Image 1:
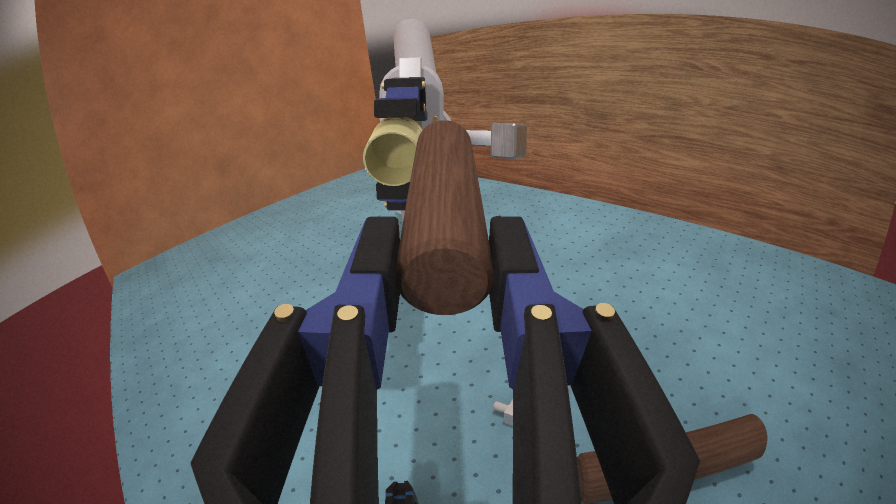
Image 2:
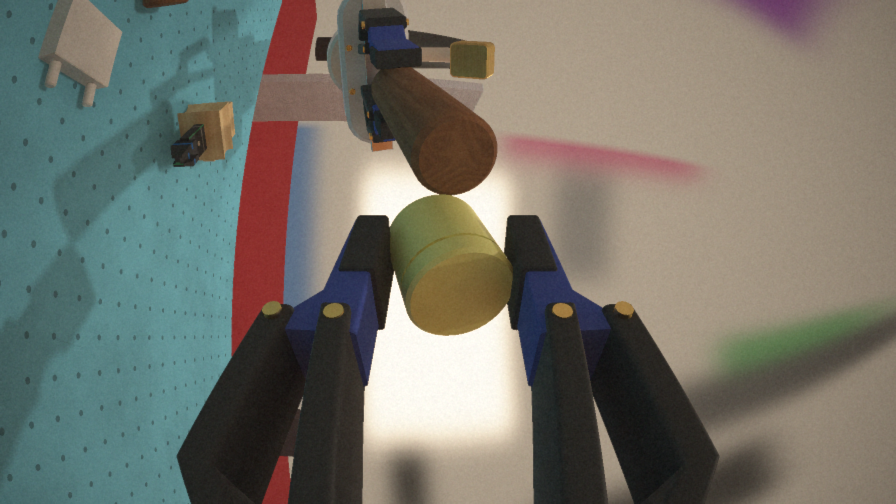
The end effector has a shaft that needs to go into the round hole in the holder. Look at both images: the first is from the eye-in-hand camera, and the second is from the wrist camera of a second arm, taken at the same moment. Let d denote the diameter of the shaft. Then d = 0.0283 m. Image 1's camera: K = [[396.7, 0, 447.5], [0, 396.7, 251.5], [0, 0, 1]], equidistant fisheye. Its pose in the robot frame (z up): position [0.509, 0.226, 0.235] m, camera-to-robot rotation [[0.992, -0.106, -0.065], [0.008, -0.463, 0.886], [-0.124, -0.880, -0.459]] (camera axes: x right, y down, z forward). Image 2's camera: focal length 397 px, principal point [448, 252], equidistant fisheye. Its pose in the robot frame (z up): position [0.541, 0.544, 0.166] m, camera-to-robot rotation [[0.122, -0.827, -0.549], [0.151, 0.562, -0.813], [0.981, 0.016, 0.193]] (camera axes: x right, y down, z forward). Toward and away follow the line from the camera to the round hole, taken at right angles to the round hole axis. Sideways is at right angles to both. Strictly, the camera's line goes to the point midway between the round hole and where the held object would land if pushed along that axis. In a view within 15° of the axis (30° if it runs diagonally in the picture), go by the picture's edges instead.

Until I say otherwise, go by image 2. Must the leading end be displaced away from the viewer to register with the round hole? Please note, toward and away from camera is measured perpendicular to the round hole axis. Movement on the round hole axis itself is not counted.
yes

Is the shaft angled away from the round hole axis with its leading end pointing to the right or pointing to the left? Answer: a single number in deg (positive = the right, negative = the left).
0

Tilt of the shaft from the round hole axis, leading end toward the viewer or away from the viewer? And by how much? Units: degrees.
0 degrees

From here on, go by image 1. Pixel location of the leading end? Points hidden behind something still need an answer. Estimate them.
[444, 144]

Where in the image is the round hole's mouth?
[392, 159]

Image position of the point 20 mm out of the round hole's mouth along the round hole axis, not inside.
[387, 174]

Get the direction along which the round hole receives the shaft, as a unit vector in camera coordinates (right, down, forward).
[-0.01, -0.58, 0.82]

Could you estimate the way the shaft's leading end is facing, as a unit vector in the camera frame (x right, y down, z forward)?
[-0.01, -0.58, 0.82]

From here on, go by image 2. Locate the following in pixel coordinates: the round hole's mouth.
[433, 236]

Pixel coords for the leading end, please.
[457, 157]

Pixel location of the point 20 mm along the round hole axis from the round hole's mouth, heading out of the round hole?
[420, 208]

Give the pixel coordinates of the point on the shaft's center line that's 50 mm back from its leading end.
[420, 115]

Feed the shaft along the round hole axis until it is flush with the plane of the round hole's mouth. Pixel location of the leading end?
[457, 157]

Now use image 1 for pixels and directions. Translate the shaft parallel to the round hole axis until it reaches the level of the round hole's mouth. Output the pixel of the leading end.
[444, 144]
